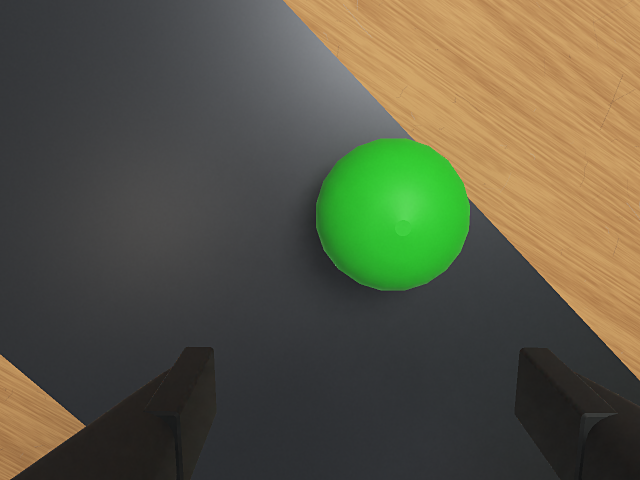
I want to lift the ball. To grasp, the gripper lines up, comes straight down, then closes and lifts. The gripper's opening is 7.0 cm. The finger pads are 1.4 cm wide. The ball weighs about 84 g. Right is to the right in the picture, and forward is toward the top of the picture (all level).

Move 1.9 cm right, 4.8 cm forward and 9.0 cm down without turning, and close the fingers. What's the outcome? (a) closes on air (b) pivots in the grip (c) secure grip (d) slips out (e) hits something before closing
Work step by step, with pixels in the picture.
Open fingertips: (308, 158) and (487, 158)
Their height above the table: 4.5 cm
Way in: clear.
The fingers overlap it by 1.4 cm from their tips.
They meet a corner or a slope.
That's too steep for friction to hold.
Answer: d

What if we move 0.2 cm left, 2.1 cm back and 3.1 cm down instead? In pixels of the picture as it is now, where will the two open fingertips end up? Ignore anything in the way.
(233, 396) and (464, 396)

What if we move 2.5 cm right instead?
(323, 382) and (624, 383)

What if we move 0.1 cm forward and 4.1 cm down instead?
(243, 314) and (466, 315)

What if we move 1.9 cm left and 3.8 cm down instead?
(179, 322) and (407, 323)
